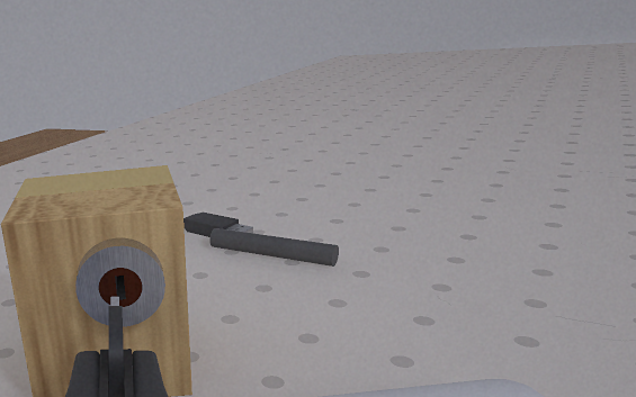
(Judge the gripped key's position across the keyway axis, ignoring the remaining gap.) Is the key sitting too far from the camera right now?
No

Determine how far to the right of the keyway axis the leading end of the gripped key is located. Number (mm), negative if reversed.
-1.7

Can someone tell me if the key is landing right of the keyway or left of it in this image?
It's landing left of it.

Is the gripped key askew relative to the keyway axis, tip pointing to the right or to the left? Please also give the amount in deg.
0°

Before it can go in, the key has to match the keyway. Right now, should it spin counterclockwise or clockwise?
counterclockwise

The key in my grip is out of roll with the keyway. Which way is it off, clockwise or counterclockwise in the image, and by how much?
Clockwise, by 5°.

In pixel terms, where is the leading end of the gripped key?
(115, 299)

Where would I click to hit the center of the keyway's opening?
(120, 287)

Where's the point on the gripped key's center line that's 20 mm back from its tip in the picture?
(115, 332)

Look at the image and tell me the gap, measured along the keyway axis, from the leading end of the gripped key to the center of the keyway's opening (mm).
10.0

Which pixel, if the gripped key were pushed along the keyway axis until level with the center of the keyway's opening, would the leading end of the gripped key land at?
(114, 285)
